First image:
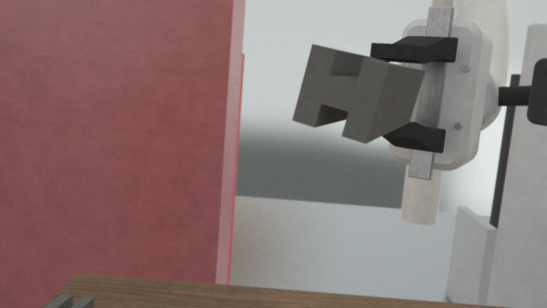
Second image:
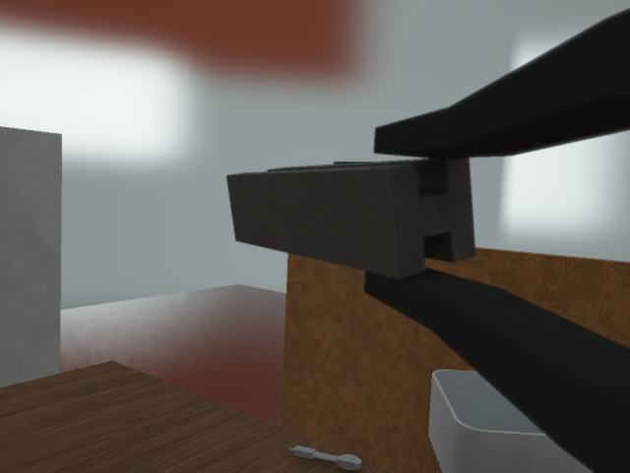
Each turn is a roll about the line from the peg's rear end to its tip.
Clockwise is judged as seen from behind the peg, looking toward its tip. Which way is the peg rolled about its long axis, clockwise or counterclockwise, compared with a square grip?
Counterclockwise
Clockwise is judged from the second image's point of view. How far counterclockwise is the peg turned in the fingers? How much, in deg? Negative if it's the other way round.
+10.5
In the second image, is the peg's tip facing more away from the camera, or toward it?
Away
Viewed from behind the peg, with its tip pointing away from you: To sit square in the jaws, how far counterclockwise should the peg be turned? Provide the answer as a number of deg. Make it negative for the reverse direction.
-10.5
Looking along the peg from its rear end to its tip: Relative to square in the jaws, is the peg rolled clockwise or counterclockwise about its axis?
Counterclockwise
